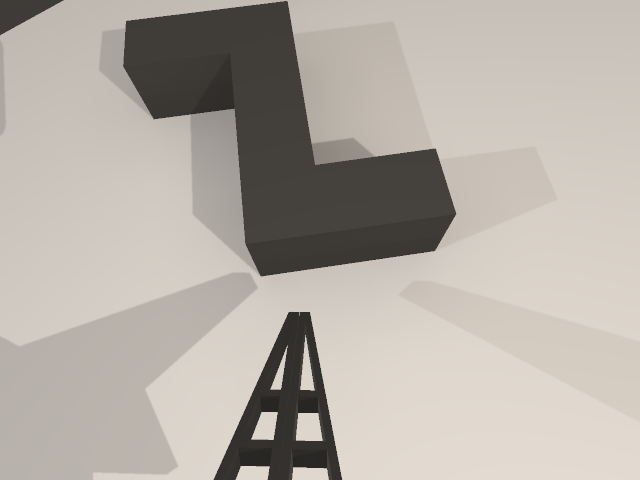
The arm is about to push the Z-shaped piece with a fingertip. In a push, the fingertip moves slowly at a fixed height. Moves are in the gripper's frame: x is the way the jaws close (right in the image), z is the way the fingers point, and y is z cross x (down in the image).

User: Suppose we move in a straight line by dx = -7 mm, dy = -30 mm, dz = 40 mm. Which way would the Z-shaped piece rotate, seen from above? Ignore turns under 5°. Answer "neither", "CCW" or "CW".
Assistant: neither

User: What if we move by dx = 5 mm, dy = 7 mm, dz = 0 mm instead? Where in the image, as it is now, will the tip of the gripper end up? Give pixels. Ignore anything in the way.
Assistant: (315, 336)

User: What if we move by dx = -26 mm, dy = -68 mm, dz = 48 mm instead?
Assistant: (222, 48)
